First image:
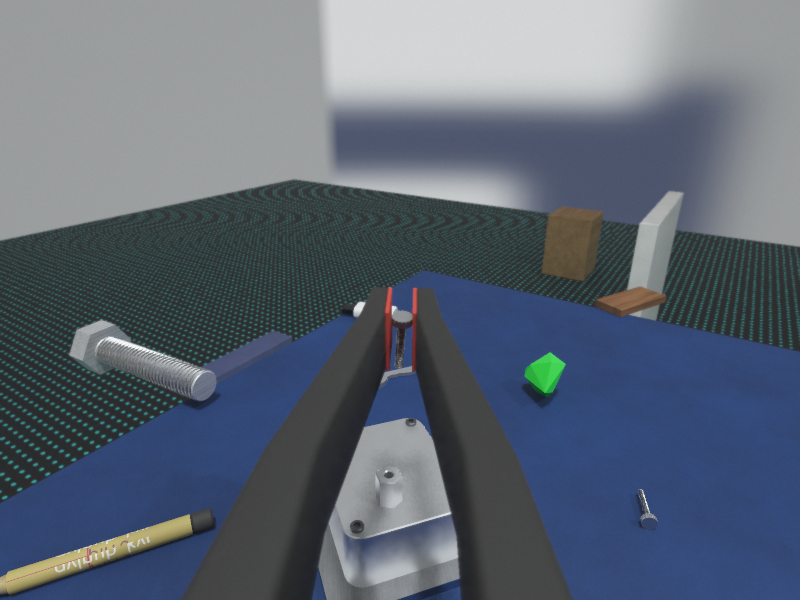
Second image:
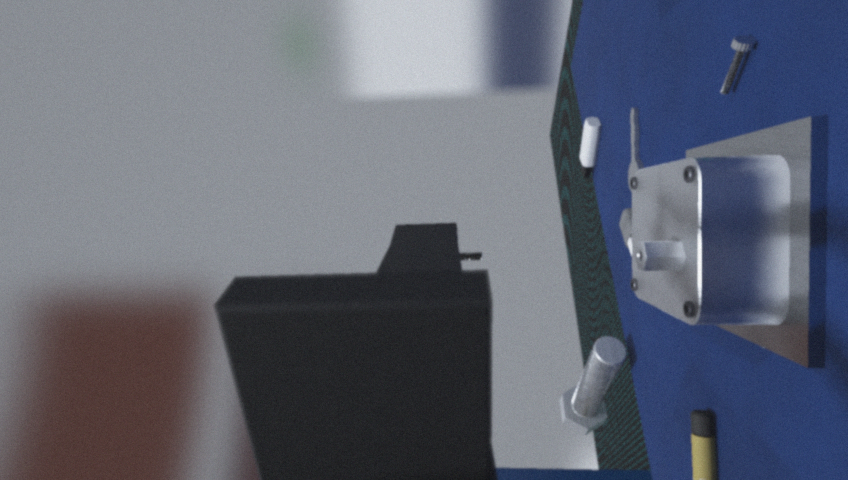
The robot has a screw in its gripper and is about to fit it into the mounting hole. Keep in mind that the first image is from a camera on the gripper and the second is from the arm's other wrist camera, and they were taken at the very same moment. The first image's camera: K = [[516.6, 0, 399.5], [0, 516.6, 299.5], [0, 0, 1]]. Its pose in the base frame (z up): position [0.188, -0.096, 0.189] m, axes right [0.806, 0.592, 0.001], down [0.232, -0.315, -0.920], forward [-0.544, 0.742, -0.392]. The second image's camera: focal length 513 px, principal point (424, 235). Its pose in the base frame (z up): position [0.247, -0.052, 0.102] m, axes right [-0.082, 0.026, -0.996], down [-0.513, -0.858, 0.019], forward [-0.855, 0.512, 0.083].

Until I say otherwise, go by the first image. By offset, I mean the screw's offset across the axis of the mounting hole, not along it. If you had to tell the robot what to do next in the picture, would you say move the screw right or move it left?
I'd say move it left.
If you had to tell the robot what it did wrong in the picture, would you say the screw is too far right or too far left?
I'd say it's too far right.
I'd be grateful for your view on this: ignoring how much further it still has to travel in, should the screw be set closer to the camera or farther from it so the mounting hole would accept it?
farther
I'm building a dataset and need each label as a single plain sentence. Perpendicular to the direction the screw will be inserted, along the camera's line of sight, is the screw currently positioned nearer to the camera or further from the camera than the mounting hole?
It is positioned nearer to the camera.
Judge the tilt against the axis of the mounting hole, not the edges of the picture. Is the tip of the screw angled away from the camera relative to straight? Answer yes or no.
yes
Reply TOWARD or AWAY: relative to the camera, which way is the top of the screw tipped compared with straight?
TOWARD
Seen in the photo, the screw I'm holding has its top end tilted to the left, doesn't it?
No
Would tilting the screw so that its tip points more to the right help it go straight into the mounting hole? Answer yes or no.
yes
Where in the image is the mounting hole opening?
(388, 474)
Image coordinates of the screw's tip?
(398, 366)
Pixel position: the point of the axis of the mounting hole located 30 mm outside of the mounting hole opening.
(388, 411)
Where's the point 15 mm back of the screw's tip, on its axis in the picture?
(401, 330)
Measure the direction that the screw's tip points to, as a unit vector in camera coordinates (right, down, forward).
[-0.06, 0.85, 0.52]
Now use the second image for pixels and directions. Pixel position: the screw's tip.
(482, 256)
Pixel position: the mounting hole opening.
(639, 255)
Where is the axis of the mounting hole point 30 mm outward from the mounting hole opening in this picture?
(550, 257)
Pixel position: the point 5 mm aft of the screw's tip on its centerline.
(467, 256)
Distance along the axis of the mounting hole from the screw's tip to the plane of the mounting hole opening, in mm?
53.8 mm
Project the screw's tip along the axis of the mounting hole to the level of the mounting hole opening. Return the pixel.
(647, 253)
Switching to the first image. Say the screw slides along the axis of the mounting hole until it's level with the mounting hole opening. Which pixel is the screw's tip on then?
(398, 486)
